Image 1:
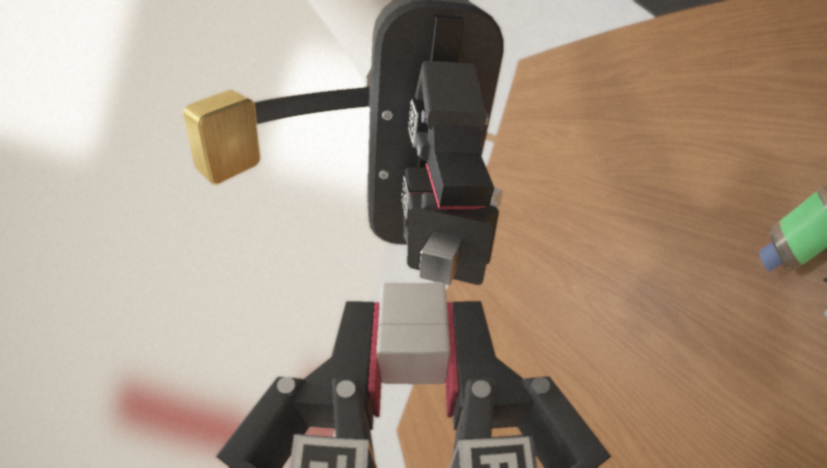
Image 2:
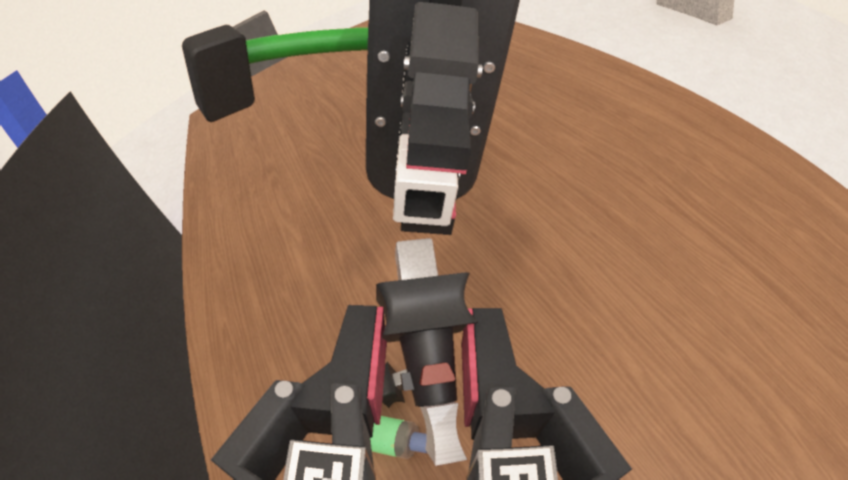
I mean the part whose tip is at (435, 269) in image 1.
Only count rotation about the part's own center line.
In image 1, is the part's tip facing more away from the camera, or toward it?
toward

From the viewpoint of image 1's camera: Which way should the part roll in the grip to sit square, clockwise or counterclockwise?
clockwise

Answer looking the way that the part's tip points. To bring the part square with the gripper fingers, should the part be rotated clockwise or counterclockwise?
counterclockwise

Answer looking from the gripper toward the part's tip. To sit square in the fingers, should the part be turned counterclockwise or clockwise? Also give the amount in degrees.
6° counterclockwise
